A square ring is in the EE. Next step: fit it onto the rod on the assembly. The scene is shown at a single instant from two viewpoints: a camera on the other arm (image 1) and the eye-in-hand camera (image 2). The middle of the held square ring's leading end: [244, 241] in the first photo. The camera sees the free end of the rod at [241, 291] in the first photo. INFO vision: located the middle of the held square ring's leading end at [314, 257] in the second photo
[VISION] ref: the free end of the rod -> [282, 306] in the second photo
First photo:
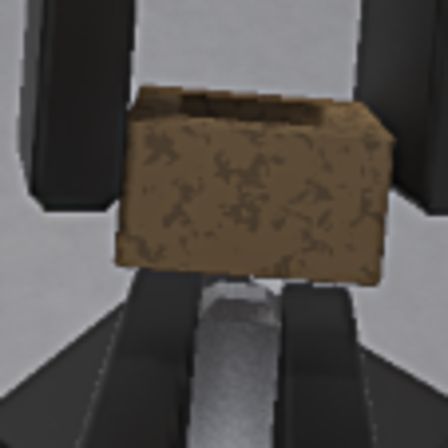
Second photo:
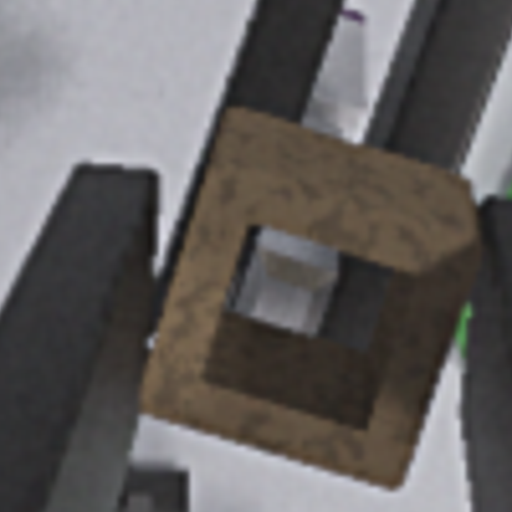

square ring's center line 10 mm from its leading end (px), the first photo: [251, 150]
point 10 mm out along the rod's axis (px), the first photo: [248, 208]
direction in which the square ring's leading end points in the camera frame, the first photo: [-0.08, 1.00, 0.05]
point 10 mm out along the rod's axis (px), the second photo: [277, 351]
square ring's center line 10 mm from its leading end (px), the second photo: [310, 304]
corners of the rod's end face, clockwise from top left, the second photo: [267, 275], [314, 292], [297, 336], [250, 320]
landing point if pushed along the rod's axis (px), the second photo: [316, 221]
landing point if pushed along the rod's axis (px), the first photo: [237, 322]
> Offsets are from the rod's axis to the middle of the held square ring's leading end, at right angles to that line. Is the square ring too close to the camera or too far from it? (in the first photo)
Too close
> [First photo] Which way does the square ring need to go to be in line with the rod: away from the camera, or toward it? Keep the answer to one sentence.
It needs to go away from the camera.
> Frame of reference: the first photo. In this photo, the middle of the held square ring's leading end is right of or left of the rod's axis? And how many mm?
left, 0.2 mm
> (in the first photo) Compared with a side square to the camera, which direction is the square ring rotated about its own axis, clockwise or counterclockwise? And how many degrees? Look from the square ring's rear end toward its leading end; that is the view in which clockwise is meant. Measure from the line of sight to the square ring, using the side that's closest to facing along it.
counterclockwise, 3°
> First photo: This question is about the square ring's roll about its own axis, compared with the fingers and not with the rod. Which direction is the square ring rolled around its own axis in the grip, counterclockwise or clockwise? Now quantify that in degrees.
clockwise, 13°
